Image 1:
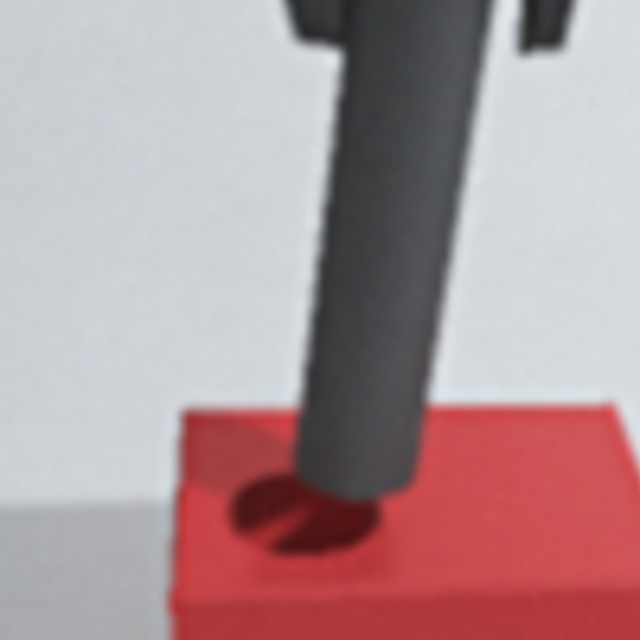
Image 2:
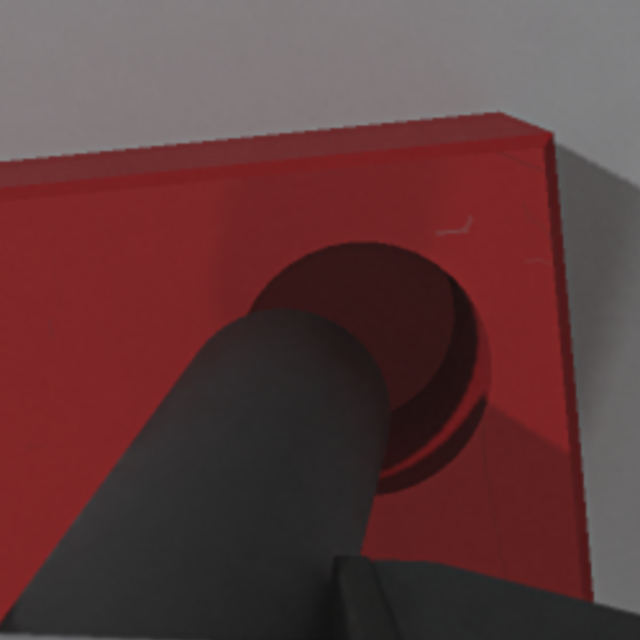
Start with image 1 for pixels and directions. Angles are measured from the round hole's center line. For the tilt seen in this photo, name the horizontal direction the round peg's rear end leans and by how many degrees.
Right, 6°

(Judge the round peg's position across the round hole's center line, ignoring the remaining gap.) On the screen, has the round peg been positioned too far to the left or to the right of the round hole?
It has been positioned too far to the right.

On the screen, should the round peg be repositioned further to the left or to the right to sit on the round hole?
It should be repositioned further to the left.

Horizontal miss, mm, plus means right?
7 mm

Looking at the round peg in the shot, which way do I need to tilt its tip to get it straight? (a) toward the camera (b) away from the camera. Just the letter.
b

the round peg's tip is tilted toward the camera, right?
yes

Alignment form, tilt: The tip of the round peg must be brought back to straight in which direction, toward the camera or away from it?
The tip must be brought back 2° away from the camera.

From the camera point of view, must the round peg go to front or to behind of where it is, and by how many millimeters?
To front, 2 mm
